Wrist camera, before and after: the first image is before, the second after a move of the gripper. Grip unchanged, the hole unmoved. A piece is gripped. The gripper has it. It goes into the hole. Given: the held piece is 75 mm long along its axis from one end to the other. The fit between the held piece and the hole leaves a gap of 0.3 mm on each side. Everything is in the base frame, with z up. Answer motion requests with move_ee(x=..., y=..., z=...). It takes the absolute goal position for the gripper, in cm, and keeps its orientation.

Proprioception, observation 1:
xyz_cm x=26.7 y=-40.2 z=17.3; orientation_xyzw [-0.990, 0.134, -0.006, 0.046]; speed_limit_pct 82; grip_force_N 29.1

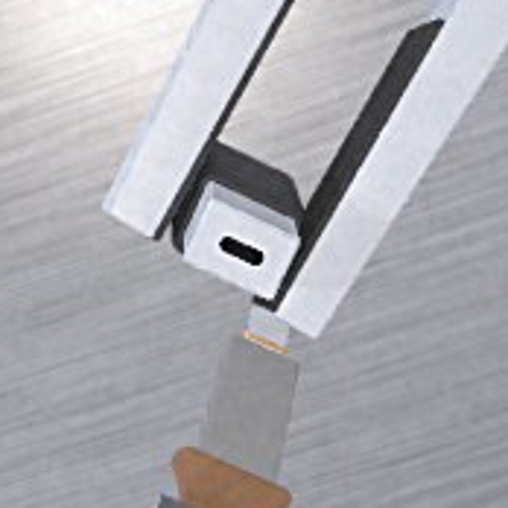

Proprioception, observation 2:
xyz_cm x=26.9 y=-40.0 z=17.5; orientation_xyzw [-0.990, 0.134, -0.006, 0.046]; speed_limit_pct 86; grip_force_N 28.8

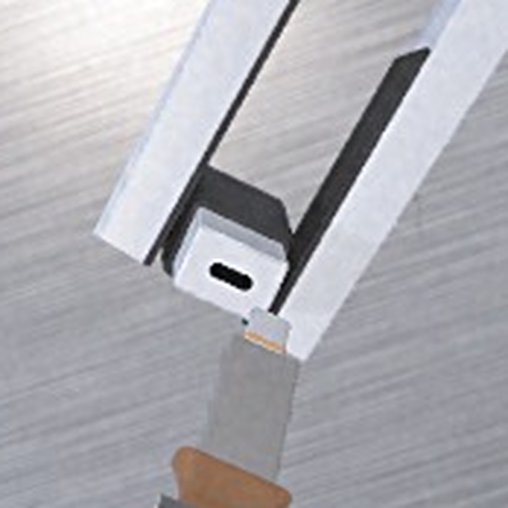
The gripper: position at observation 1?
x=26.7 y=-40.2 z=17.3

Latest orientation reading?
[-0.990, 0.134, -0.006, 0.046]
